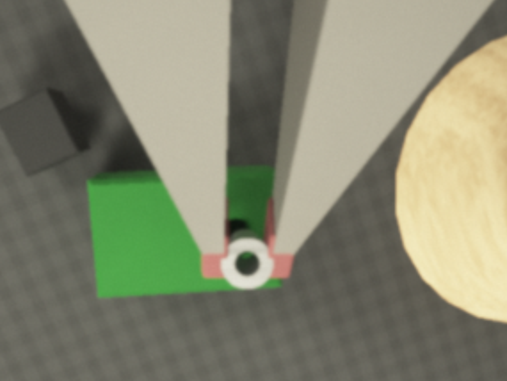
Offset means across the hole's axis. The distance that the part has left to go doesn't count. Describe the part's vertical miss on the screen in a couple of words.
Too far down
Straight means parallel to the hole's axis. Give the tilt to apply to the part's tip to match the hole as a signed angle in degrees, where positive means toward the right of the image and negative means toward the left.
-5°
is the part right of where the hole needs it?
yes
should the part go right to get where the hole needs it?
no
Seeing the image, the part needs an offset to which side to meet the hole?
The left
